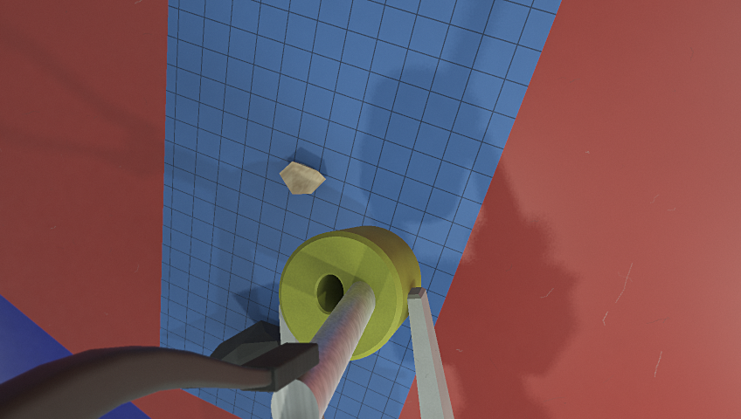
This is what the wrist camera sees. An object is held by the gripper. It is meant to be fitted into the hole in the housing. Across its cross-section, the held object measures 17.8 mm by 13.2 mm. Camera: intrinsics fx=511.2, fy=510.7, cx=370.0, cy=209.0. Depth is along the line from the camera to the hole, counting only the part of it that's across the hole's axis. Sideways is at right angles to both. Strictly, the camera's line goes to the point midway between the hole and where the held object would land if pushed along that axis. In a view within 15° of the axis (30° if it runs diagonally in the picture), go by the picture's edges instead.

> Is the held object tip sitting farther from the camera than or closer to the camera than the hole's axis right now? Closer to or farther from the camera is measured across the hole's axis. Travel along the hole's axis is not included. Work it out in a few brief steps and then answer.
Tip at [361, 299], hole at [329, 293]
Gap along the axis ≈ 1.8 mm
Pushed straight in, it lands at [362, 299]
Its miss has a component of 25.4 px closer to the camera
Scale that way ≈ 2.01 px/mm
Offset = 25.4 / 2.01 = 12.6 mm
Final answer: Closer
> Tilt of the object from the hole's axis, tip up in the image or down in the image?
Up
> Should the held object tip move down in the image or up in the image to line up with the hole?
Up
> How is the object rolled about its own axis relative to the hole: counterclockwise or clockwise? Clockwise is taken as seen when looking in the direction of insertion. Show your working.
Across its tip, its midline runs from [347, 300] to [375, 299]
Matched to the hole, that would run from [347, 298] to [375, 301]
So it's rolled about 7° counterclockwise
Final answer: Counterclockwise
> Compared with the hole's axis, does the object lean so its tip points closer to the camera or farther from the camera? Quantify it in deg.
Farther, 2°
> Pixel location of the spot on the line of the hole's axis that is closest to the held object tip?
[328, 294]
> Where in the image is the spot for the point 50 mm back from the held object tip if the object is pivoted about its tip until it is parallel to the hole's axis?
[324, 325]
